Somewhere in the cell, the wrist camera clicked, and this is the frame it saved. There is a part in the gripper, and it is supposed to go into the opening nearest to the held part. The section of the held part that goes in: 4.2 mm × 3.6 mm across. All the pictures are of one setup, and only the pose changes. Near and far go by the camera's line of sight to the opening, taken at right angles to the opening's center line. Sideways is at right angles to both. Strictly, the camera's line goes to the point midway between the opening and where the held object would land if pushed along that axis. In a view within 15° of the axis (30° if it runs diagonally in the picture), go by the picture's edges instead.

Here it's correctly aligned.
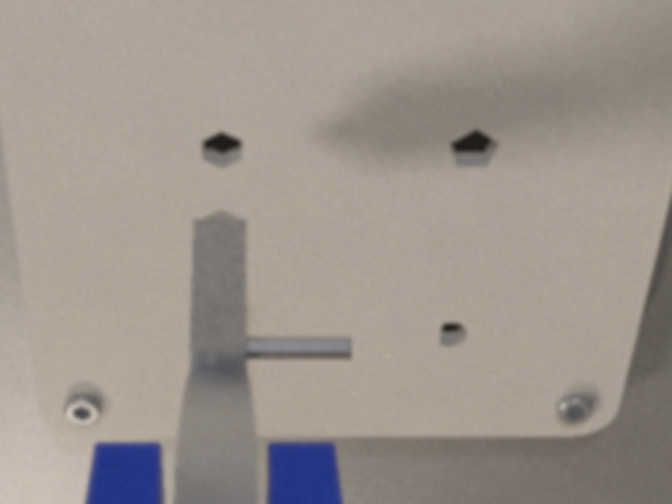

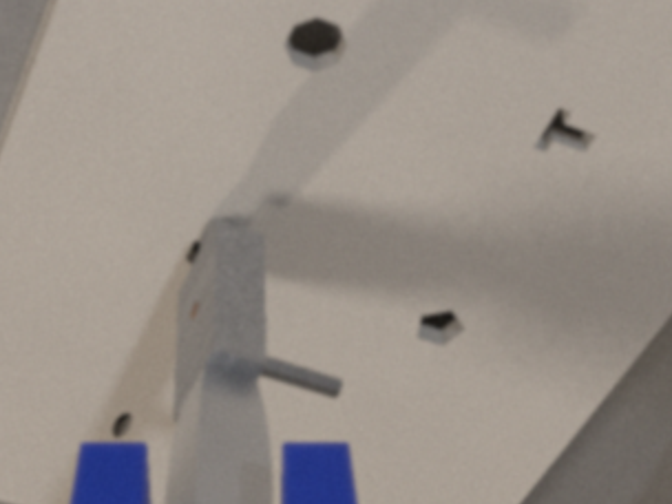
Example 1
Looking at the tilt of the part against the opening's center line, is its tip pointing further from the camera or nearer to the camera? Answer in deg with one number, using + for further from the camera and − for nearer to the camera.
0
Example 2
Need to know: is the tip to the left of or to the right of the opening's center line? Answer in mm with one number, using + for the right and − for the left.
1.3
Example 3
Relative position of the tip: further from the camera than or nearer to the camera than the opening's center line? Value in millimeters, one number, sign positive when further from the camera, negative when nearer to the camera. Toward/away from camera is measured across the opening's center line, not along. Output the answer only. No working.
-3.5
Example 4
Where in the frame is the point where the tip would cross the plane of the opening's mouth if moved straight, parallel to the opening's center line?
[221, 229]

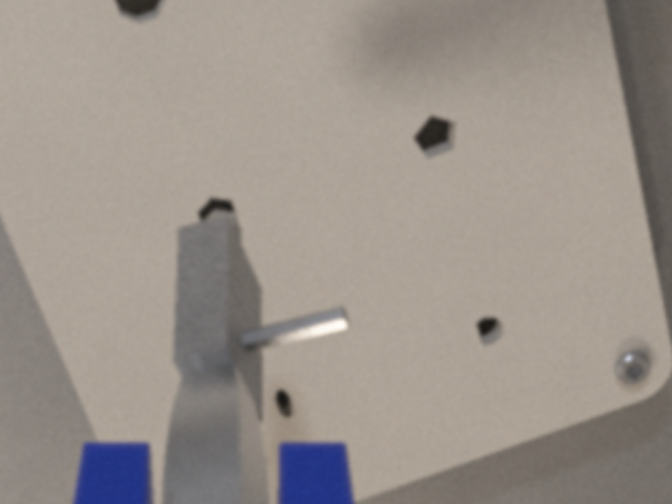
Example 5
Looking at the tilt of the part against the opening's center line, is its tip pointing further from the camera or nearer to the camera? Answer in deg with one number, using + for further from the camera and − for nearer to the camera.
-13
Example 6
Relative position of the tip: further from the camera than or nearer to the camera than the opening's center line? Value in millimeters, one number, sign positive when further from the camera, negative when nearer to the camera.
-8.8
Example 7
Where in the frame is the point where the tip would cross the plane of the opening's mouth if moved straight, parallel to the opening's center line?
[193, 147]

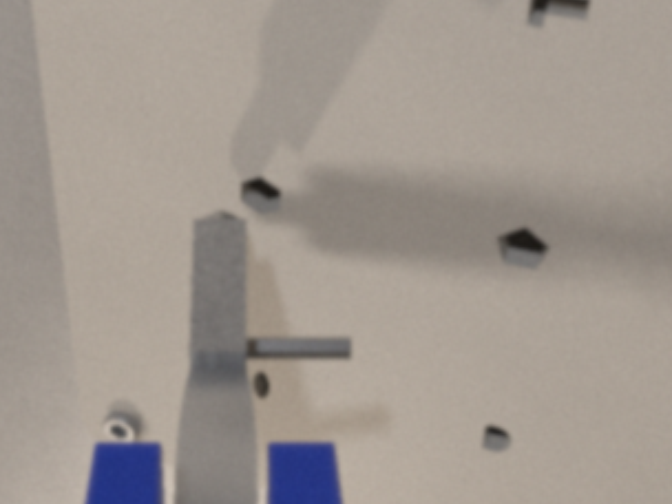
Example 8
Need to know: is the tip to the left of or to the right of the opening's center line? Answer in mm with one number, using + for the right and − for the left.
-2.2
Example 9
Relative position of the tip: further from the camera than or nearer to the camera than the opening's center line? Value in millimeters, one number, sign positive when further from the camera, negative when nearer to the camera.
3.0
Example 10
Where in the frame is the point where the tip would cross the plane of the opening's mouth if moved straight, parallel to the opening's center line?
[231, 205]
